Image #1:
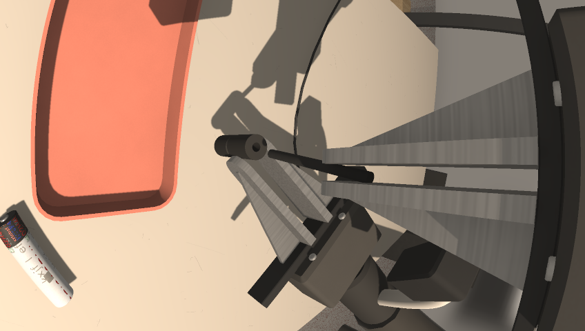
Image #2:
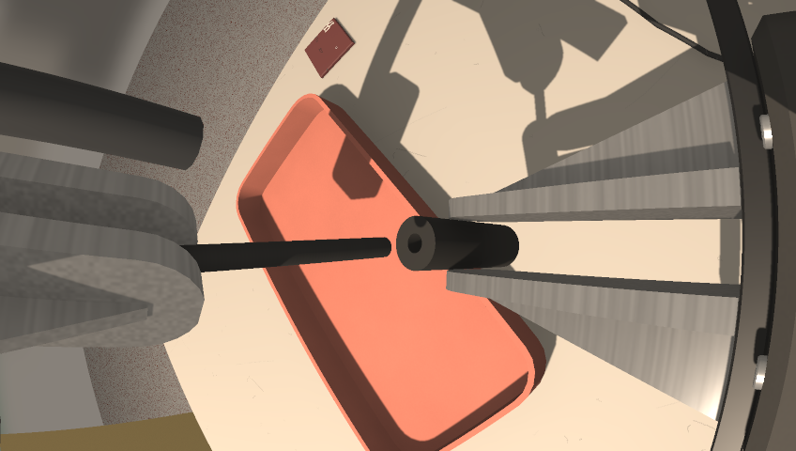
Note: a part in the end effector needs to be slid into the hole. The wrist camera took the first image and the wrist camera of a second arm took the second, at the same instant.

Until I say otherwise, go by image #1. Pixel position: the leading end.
(271, 153)
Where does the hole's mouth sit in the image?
(256, 147)
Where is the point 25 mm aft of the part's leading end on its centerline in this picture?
(305, 161)
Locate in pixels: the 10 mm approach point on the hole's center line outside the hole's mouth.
(267, 147)
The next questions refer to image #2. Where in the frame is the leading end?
(384, 247)
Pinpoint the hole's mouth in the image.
(414, 243)
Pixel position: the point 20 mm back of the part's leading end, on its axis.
(307, 252)
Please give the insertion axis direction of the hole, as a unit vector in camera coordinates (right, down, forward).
[0.74, 0.04, 0.67]
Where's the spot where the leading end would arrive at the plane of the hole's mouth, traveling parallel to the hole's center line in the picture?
(423, 247)
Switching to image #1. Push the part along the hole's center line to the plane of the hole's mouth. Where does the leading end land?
(258, 152)
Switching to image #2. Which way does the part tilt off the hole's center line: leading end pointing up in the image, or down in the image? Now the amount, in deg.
4° up
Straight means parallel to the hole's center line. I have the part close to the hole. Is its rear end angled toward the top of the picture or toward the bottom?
Bottom
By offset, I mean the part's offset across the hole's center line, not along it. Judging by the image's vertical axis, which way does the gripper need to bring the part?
Up
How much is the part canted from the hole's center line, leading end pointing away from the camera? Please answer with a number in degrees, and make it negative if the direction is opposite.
4
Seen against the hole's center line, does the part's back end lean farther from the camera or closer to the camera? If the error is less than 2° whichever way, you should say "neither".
Closer
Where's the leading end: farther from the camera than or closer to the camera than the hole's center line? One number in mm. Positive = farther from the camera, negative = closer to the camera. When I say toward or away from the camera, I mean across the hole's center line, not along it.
-2.9
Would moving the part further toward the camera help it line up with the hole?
No
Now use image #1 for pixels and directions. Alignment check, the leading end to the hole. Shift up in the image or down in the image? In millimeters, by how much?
2.8 mm up
